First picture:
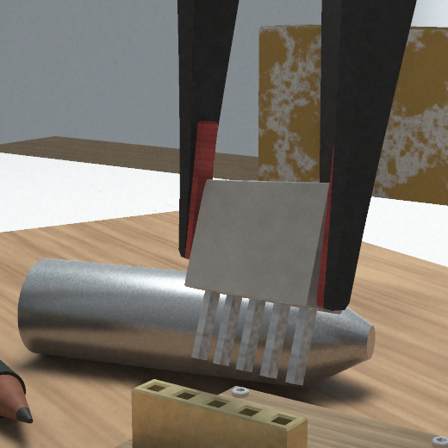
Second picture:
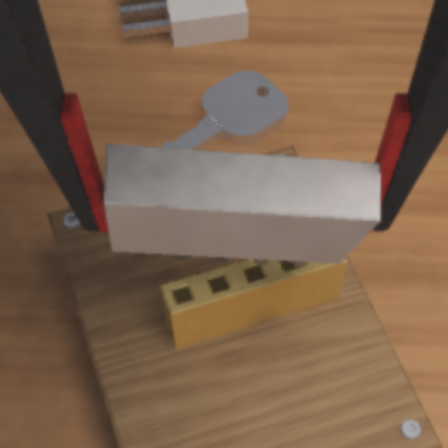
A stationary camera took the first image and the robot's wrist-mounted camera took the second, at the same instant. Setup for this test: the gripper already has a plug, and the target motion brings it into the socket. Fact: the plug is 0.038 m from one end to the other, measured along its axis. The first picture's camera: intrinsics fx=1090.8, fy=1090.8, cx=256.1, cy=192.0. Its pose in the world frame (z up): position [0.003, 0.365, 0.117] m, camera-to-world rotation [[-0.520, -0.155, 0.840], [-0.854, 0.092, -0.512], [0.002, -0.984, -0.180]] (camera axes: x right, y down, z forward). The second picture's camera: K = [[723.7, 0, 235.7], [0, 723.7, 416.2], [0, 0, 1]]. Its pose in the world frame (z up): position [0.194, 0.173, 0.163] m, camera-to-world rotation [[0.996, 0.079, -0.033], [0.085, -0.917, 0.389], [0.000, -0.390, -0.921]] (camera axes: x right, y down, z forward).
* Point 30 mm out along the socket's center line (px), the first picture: (215, 260)
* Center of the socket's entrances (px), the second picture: (254, 272)
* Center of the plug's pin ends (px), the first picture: (243, 370)
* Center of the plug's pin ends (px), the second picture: (220, 256)
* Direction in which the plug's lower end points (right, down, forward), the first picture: [-0.19, 0.97, -0.11]
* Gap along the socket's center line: 8.5 mm
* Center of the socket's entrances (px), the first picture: (216, 402)
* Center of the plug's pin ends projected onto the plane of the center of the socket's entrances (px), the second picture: (221, 280)
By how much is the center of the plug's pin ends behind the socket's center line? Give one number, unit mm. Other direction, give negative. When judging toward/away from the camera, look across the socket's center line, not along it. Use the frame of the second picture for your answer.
-2.0
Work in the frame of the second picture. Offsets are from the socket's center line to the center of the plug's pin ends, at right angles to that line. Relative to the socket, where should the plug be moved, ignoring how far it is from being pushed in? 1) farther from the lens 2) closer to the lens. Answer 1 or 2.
1
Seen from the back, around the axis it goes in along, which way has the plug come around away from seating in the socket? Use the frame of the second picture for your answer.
Clockwise
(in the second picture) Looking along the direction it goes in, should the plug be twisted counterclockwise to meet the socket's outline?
Yes.
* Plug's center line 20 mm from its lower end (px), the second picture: (232, 223)
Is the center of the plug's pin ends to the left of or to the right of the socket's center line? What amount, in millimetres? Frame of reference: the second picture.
6.9 mm left
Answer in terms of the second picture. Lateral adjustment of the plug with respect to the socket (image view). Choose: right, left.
Right
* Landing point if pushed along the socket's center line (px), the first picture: (243, 410)
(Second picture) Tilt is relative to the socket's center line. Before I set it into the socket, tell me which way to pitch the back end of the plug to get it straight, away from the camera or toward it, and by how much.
Away from the camera by 19.1°
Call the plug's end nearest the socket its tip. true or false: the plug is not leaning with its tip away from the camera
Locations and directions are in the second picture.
false
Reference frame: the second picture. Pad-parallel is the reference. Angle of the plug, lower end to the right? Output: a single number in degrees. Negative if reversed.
-6.9
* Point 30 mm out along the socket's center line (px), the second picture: (258, 173)
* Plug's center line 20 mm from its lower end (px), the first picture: (262, 272)
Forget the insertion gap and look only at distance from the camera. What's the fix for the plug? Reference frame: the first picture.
Move it away from the camera.
